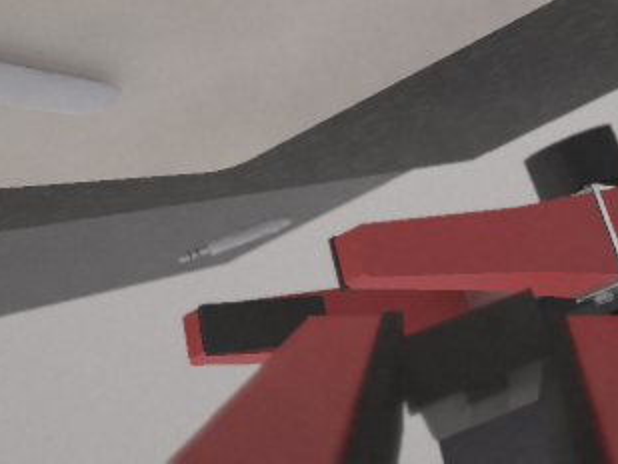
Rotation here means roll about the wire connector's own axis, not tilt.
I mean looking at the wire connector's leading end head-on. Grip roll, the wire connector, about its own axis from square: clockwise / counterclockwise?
Clockwise
